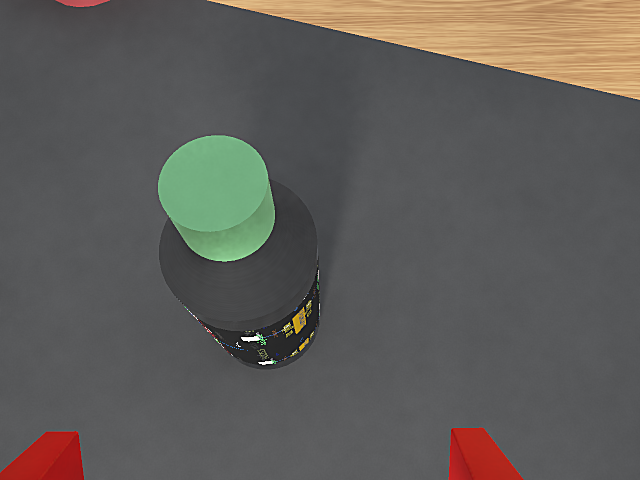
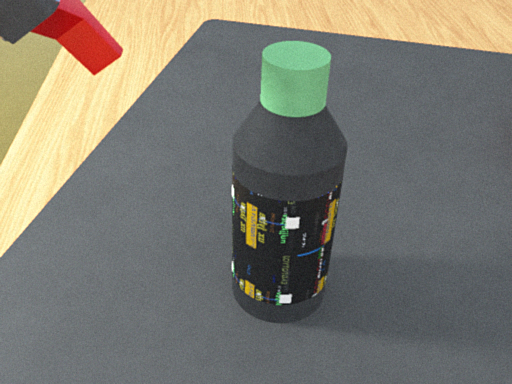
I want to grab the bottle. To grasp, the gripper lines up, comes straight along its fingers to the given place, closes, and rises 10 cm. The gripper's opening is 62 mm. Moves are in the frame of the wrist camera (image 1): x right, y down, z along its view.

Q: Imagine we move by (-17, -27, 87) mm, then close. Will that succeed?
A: Yes
